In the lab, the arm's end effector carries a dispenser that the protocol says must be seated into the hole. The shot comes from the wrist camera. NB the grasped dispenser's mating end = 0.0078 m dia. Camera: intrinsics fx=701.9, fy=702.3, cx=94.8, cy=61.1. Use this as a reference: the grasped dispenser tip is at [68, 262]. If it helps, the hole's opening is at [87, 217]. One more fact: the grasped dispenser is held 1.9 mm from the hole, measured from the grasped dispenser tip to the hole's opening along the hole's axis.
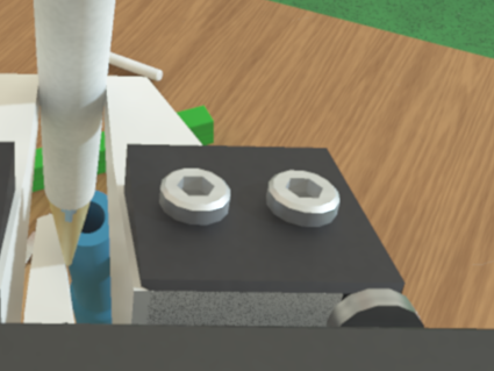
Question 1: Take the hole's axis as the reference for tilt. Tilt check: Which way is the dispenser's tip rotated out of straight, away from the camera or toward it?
The tip is rotated 7.1° away from the camera.
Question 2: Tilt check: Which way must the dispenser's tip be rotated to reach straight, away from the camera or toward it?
The tip must be rotated 7.1° toward the camera.
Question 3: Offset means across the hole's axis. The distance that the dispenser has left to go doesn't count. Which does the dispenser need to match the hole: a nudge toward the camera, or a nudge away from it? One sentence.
It needs a nudge away from the camera.
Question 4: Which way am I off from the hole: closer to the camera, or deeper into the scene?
Closer to the camera.
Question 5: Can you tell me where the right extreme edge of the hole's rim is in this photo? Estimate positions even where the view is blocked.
[104, 213]
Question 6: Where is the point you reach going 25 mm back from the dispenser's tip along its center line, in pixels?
[68, 226]
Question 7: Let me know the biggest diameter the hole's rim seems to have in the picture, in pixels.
35 px
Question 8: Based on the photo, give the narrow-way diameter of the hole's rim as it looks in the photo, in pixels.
33 px
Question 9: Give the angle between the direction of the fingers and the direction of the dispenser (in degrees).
57.0°
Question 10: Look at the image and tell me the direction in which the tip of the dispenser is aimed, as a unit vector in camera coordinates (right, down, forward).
[-0.04, 0.52, 0.85]
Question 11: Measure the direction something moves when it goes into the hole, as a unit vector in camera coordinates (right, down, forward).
[0.06, 0.61, 0.79]
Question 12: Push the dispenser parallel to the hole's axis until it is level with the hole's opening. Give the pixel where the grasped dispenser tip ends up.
[68, 265]
